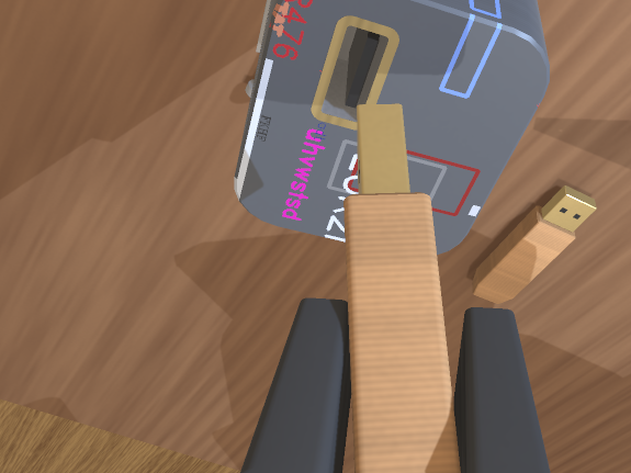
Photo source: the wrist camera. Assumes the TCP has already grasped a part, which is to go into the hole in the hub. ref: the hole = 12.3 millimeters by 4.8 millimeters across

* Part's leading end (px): (378, 143)
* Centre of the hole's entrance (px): (353, 76)
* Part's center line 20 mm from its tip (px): (390, 307)
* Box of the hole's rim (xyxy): [320, 24, 389, 122]
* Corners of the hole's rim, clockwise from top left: (347, 24), (389, 37), (358, 122), (320, 112)
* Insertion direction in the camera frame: [-0.02, -0.77, 0.64]
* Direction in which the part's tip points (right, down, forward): [-0.09, -0.86, 0.50]
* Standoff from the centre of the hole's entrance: 1.2 cm
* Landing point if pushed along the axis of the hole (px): (381, 74)
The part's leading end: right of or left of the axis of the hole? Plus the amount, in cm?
0.3 cm right
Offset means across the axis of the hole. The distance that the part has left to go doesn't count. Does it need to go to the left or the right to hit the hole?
left
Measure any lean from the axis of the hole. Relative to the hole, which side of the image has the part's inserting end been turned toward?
Left
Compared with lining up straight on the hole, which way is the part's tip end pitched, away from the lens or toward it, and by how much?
Toward the lens, 9°
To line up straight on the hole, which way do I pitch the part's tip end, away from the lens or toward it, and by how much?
Away from the lens, 9°
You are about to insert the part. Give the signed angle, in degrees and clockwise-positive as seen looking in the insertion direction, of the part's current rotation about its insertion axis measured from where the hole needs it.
-16°
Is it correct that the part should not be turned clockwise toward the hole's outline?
No
